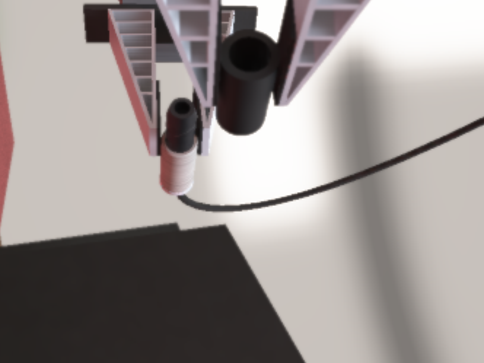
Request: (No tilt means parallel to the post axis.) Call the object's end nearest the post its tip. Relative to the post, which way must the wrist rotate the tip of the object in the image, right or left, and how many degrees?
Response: Left, 3 degrees

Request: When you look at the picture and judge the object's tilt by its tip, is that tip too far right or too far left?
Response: The tip is too far right.

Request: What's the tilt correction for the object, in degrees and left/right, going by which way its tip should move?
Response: 3° left

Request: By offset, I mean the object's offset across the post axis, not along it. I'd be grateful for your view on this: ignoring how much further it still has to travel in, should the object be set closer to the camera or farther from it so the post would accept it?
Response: farther

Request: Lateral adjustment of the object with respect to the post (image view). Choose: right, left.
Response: Left

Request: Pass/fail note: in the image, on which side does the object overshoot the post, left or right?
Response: Right

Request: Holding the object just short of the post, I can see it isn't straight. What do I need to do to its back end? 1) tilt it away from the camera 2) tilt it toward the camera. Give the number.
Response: 1

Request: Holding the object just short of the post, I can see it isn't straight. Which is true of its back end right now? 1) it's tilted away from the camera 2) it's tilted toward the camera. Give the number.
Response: 2

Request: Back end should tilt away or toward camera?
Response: away
